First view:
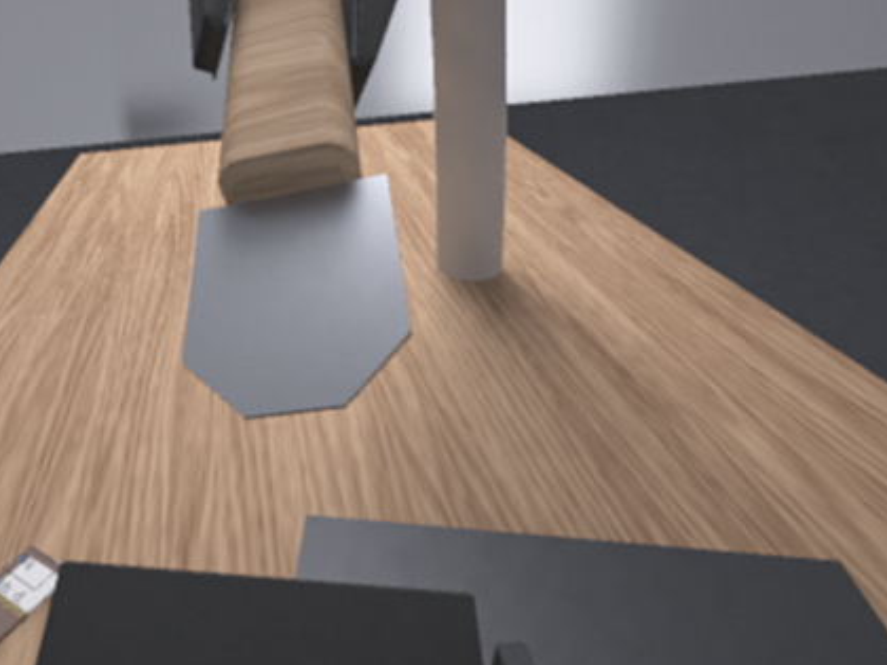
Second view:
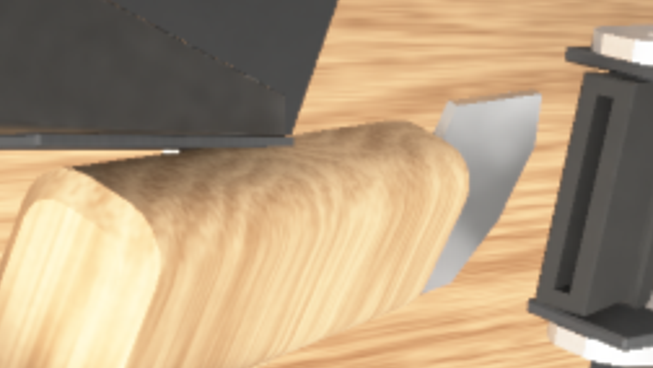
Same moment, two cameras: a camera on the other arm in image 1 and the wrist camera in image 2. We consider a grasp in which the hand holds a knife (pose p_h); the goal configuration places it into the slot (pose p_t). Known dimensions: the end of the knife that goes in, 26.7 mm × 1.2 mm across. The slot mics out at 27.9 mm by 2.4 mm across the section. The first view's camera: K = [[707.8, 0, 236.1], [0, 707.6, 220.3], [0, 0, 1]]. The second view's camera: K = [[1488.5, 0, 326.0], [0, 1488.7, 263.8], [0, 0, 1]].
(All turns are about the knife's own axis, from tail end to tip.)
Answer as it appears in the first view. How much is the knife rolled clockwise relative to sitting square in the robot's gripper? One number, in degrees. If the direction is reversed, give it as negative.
-29.8
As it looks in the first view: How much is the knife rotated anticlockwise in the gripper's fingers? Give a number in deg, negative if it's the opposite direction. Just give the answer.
+29.8
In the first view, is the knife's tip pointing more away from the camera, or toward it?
Toward
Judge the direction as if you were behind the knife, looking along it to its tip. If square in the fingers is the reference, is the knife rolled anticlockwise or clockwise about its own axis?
Clockwise
